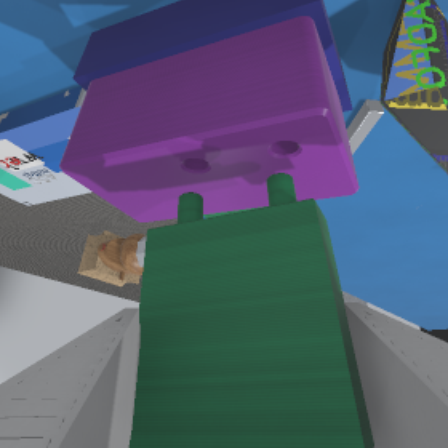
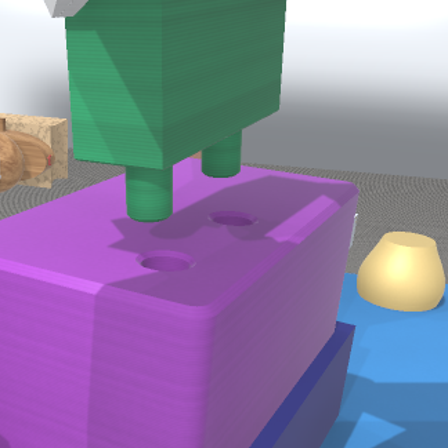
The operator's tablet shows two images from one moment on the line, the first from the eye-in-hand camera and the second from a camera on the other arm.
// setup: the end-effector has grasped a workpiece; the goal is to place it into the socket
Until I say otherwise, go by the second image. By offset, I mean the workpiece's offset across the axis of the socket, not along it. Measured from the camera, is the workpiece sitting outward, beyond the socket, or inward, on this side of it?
Outward
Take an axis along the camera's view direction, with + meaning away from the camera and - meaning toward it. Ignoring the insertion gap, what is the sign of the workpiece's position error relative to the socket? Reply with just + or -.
+
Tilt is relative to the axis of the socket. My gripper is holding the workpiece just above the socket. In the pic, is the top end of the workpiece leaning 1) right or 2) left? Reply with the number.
2
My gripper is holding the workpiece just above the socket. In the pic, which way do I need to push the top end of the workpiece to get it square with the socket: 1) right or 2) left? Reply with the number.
1
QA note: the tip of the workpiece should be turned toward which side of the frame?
Left
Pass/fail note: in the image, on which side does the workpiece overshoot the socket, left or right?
Left
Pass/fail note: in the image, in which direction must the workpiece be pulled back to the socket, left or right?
Right
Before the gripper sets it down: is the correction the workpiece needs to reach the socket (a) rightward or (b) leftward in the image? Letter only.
a
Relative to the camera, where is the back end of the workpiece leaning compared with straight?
Toward the camera
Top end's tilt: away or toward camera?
toward
